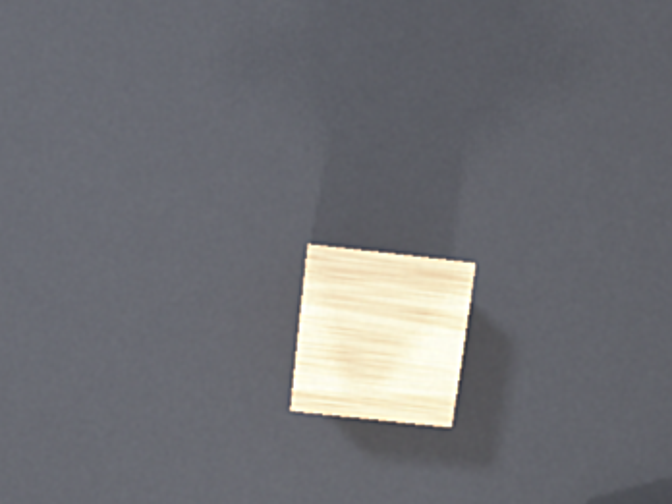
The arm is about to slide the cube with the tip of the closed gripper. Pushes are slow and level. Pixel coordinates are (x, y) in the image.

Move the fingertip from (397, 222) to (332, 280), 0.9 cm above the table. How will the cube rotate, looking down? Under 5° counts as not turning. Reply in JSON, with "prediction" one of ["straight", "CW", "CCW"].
{"prediction": "CCW"}
